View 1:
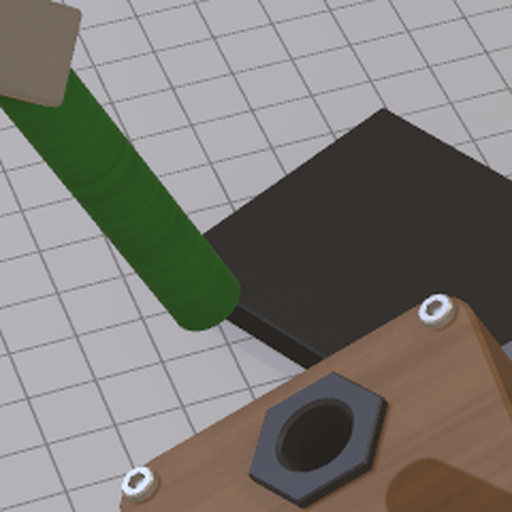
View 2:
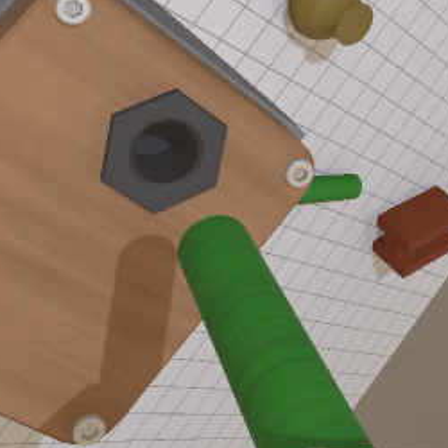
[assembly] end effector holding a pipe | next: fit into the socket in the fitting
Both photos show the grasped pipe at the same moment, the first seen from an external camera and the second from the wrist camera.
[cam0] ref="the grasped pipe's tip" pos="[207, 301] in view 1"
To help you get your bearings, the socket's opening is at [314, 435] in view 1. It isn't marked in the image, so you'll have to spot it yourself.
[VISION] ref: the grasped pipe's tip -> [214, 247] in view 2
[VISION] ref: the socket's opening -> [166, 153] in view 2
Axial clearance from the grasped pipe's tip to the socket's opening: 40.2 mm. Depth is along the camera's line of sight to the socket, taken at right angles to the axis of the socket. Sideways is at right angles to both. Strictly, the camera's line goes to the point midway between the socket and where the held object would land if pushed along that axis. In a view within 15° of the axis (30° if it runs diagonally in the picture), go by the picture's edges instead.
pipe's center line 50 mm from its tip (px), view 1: [57, 113]
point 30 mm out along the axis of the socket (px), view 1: [228, 335]
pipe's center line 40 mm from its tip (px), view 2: [289, 400]
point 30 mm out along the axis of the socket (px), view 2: [199, 212]
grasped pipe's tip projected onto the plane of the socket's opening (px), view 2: [168, 163]
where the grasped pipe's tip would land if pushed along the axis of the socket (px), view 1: [324, 436]

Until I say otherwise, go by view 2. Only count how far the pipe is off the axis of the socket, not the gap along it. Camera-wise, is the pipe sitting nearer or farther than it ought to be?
farther

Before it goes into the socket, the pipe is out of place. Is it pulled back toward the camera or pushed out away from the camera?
Pushed out

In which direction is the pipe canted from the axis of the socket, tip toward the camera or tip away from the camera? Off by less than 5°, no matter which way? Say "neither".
neither

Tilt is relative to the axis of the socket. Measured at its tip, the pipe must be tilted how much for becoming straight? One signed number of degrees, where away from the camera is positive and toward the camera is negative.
+3°

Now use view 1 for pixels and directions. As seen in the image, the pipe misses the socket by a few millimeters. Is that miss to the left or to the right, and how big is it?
To the right, 1.1 mm
